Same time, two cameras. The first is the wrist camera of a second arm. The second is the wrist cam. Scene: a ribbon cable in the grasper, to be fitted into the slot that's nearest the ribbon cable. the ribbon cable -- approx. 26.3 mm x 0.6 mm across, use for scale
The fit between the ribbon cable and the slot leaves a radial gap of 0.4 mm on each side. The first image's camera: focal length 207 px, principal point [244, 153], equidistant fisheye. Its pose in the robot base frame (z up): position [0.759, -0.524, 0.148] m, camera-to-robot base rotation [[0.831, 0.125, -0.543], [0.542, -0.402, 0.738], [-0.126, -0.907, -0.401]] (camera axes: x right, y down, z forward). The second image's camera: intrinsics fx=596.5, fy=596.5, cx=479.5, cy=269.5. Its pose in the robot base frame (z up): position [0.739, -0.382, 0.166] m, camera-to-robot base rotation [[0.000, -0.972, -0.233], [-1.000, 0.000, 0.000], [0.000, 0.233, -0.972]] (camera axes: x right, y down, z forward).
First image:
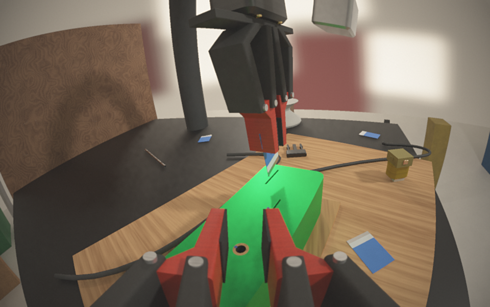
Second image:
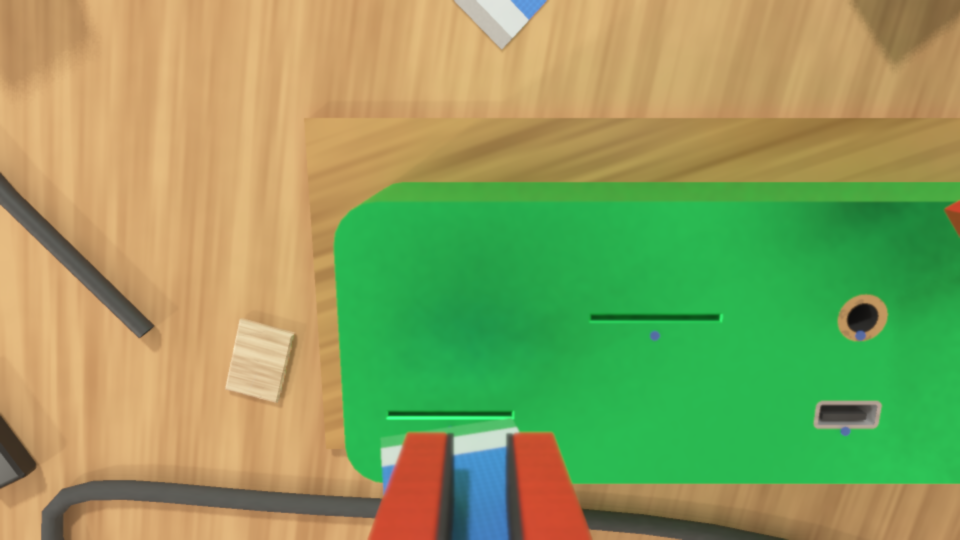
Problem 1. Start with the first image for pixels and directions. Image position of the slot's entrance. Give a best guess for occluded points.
[272, 176]

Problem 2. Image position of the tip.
[273, 167]

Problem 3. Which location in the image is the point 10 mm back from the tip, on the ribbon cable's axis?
[272, 158]

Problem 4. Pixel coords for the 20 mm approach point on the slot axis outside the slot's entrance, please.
[270, 157]

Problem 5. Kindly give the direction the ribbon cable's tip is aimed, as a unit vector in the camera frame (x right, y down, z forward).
[0.23, 0.82, 0.53]

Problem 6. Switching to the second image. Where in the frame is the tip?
[447, 428]

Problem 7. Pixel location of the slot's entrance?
[450, 414]

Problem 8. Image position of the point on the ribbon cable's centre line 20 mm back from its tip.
[463, 487]

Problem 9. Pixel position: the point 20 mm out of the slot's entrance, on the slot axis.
[444, 465]

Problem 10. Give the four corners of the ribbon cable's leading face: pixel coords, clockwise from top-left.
[383, 437], [509, 418], [509, 420], [383, 440]

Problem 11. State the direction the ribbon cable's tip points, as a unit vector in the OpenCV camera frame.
[-0.19, -0.24, 0.95]

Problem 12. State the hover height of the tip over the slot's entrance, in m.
0.0106

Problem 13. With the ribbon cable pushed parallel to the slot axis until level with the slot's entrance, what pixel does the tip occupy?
[450, 404]

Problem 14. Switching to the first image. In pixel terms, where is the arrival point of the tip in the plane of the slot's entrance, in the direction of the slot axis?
[274, 177]

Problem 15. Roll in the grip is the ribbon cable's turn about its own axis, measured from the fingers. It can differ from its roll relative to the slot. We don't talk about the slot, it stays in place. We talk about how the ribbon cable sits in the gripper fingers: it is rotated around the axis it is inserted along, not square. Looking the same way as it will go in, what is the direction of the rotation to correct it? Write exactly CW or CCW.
CW

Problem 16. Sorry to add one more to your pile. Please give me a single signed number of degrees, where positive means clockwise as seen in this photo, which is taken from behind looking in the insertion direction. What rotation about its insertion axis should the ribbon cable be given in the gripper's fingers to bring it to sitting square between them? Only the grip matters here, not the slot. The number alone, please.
3.9

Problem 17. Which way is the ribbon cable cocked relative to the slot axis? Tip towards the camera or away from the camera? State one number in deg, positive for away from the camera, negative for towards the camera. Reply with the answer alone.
9.3

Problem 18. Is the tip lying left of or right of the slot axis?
right

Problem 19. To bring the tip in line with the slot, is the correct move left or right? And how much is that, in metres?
0.0021 m left

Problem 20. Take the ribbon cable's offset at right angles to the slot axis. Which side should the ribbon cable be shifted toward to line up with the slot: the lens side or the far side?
the far side

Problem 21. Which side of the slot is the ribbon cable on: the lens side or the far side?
the lens side

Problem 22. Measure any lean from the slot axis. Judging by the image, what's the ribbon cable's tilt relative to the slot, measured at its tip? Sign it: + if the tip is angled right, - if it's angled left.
5.4°

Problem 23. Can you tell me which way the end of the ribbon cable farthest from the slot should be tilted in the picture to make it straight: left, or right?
Right

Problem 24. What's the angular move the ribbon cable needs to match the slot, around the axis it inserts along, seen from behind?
3.9 degrees clockwise

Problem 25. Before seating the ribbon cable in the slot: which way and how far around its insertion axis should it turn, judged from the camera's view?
clockwise 3.9°
